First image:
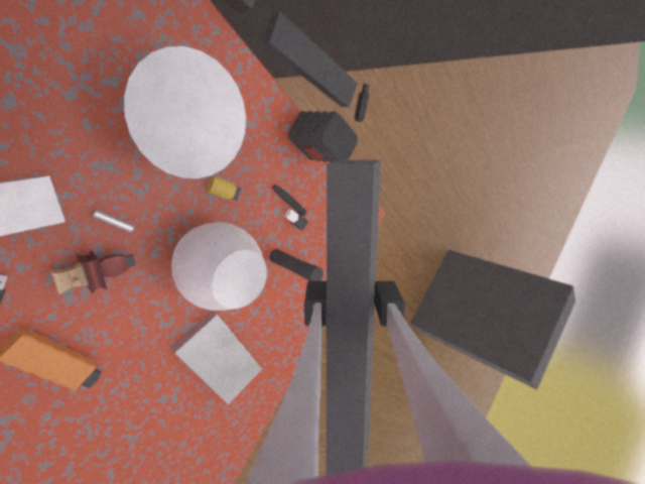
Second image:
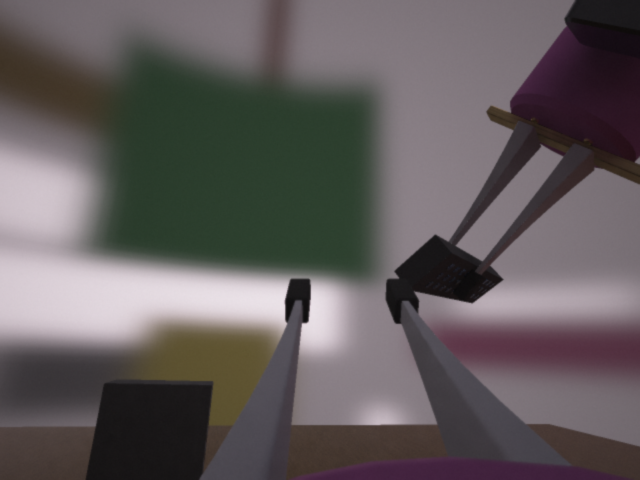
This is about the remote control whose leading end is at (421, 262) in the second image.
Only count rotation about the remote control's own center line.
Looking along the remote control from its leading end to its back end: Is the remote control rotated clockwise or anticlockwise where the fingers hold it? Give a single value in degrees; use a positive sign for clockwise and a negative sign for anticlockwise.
11.7
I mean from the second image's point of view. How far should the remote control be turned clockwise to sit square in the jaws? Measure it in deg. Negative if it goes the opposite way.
-11.7
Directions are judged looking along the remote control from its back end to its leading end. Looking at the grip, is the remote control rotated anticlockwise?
Yes
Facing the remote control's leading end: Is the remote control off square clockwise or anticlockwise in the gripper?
Clockwise
